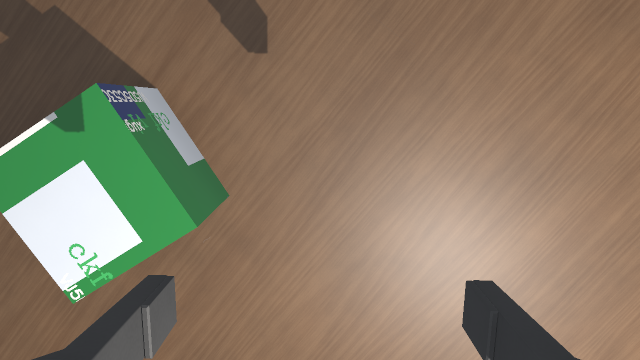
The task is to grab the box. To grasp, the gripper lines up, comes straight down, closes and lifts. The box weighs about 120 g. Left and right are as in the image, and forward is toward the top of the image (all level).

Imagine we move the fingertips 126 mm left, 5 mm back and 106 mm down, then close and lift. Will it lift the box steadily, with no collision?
No
